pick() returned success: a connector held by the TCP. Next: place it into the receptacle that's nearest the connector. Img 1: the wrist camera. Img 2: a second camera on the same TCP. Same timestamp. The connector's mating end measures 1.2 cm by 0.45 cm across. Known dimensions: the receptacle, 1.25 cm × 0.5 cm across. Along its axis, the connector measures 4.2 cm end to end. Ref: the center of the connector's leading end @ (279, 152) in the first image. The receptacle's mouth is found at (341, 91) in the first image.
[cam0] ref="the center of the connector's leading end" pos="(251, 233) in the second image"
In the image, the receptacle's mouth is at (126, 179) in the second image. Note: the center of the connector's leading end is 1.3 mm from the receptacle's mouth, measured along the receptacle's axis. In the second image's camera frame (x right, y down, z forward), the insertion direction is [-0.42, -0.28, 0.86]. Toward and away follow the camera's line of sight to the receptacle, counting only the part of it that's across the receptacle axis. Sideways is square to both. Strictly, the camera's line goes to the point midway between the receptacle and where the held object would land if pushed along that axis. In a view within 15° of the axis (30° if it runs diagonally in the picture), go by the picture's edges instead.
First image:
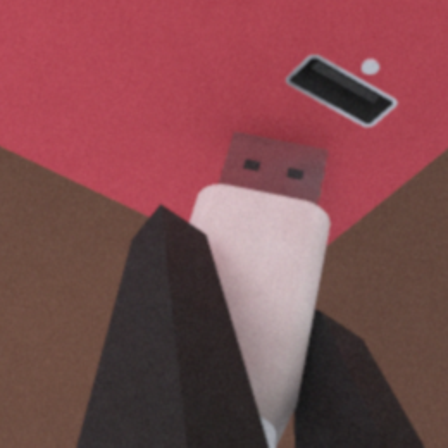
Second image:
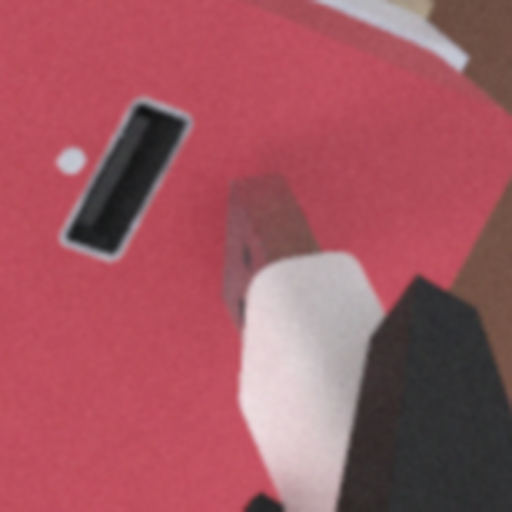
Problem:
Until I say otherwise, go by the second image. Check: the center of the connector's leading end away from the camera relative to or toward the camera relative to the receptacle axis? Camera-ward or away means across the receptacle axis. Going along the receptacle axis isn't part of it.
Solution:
Away

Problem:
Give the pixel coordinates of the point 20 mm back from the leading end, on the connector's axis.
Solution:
(332, 403)

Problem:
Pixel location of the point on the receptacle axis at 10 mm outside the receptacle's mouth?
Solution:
(172, 238)

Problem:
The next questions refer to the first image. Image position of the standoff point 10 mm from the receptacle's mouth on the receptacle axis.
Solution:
(344, 152)

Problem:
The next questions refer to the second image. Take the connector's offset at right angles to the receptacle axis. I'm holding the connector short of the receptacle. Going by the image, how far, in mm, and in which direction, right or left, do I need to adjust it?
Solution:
5 mm, left

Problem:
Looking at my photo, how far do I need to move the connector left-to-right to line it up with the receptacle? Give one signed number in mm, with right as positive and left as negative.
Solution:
-5 mm

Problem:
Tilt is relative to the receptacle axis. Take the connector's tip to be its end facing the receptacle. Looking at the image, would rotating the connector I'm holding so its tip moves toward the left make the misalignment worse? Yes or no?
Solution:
No

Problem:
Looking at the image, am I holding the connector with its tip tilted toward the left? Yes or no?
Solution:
No

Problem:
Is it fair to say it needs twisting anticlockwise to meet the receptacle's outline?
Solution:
No

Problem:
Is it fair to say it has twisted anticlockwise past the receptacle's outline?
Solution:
Yes

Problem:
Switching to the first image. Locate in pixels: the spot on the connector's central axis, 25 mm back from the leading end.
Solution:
(241, 302)

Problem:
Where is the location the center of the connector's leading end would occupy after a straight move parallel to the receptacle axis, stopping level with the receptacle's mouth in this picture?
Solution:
(279, 145)

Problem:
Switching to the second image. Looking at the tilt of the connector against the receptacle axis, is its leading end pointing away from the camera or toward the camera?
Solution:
Toward

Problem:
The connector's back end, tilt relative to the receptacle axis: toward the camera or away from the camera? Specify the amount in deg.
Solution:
Away, 5°

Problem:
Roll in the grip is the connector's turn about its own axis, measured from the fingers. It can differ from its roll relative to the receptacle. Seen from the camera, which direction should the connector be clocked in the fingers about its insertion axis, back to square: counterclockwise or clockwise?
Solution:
clockwise

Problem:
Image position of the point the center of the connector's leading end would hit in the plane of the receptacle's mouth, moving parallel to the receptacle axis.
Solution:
(245, 226)

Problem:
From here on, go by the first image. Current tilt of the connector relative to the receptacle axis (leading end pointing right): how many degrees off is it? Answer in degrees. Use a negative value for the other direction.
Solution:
9

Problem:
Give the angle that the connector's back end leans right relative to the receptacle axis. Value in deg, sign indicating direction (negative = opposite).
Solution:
-9
